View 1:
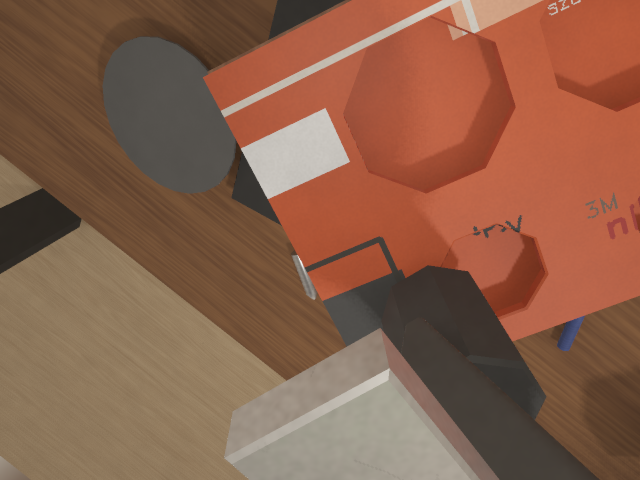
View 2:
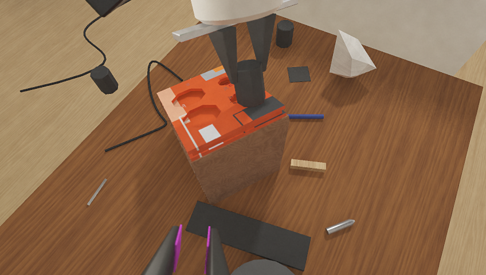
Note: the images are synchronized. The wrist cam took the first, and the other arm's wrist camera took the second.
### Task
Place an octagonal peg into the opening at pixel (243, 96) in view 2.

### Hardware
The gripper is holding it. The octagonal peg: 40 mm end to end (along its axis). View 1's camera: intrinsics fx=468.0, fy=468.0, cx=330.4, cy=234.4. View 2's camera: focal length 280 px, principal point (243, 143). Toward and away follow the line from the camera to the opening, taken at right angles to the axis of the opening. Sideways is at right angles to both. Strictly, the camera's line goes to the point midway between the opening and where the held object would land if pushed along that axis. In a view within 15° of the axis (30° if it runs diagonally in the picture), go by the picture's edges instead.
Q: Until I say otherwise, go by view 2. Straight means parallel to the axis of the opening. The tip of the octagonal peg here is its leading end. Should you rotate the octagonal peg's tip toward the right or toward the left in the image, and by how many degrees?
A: Toward the right, 4.4°
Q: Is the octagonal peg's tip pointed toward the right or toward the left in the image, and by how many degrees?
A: Toward the left, 4.4°
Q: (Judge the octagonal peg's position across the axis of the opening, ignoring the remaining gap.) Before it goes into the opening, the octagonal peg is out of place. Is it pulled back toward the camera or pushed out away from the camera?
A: Pulled back
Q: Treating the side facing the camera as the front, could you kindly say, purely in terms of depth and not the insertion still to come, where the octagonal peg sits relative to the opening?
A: In front of it
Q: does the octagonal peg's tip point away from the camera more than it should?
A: no
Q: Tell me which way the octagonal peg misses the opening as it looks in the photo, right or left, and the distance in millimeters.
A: Right, 7.8 millimeters
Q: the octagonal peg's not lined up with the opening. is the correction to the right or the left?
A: to the left
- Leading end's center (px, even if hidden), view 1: (432, 308)
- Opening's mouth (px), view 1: (491, 275)
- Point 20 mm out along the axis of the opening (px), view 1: (515, 310)
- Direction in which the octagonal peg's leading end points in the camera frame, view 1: [-0.04, -0.43, 0.90]
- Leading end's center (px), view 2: (251, 100)
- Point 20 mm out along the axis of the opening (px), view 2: (239, 81)
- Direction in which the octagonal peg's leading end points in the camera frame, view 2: [0.15, 0.79, 0.59]
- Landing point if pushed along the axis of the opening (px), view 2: (252, 102)
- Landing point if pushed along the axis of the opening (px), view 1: (431, 303)
